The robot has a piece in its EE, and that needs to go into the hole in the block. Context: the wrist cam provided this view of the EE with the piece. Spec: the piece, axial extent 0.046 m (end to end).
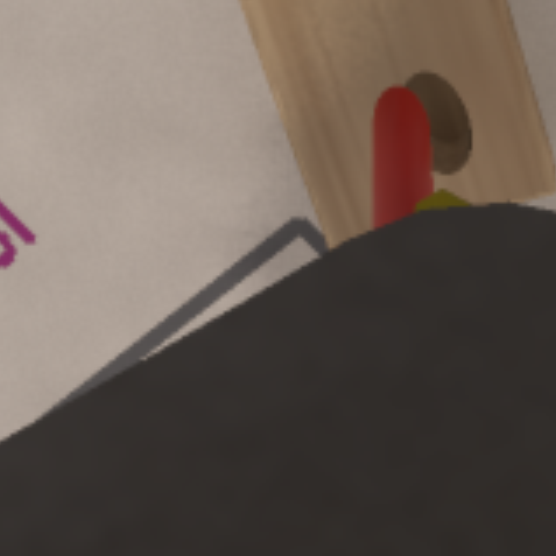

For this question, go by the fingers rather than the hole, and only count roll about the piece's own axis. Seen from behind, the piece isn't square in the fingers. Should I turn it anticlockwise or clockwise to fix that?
anticlockwise

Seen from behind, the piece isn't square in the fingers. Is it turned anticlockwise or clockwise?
clockwise

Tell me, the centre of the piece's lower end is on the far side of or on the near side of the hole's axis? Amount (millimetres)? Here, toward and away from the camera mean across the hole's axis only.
near side, 0.5 mm

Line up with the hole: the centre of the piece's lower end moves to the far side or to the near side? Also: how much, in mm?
far side, 0.5 mm

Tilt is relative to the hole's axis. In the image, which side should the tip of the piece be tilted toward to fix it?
Right

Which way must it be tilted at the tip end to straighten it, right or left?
right

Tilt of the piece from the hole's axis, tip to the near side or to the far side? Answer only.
near side

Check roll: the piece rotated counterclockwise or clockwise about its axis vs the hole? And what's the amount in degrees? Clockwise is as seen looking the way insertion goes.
clockwise, 10°

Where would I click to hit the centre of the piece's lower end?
[401, 130]

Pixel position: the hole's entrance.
[436, 124]

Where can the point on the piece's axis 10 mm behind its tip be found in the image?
[402, 178]

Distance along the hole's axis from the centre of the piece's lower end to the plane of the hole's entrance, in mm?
4.2 mm

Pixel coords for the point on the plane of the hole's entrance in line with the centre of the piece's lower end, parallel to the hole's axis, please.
[403, 116]
